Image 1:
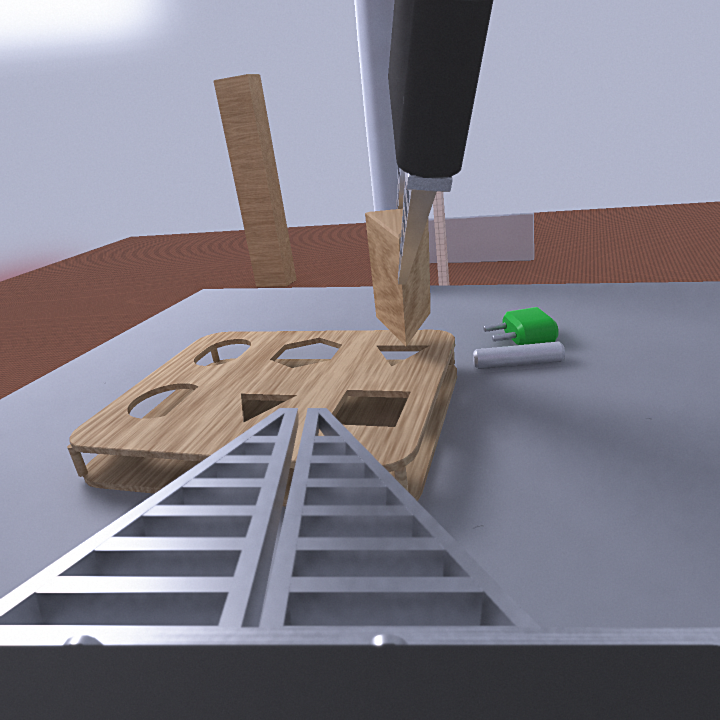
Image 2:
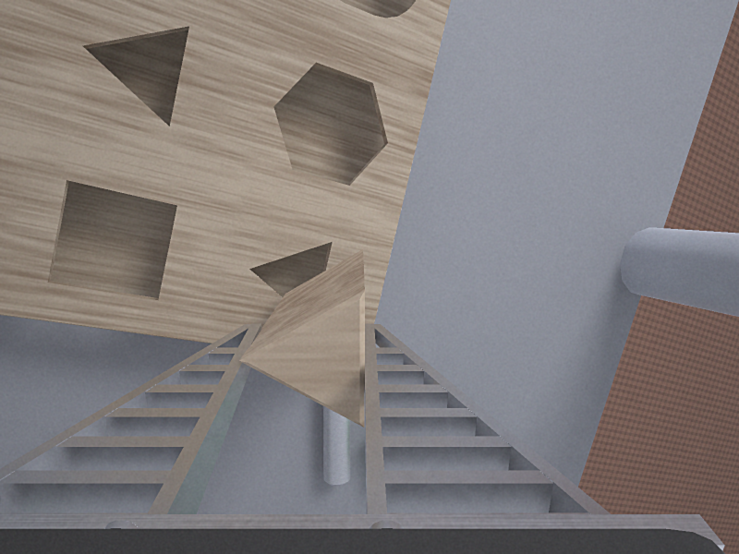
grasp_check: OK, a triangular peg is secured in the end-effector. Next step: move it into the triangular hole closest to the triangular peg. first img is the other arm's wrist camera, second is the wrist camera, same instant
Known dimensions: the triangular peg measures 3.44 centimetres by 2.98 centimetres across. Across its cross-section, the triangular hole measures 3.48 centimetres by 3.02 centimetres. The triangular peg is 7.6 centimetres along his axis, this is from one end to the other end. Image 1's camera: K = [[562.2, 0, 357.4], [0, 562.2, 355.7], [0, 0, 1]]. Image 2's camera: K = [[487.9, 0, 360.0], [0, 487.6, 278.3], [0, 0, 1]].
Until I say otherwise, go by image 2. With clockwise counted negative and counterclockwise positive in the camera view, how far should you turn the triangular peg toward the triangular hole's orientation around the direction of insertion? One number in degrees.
-14°
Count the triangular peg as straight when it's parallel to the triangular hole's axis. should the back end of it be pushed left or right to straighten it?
right
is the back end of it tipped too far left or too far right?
left
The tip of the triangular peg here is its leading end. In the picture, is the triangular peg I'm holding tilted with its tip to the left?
No
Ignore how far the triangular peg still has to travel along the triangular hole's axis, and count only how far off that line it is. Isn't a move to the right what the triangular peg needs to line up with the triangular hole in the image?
No
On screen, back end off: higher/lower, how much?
Lower, 2°
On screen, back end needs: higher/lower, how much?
Higher, 2°
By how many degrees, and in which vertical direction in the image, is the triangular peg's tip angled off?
2° up
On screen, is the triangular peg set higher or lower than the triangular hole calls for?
lower
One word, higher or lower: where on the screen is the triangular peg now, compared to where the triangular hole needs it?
lower
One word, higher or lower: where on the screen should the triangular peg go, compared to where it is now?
higher
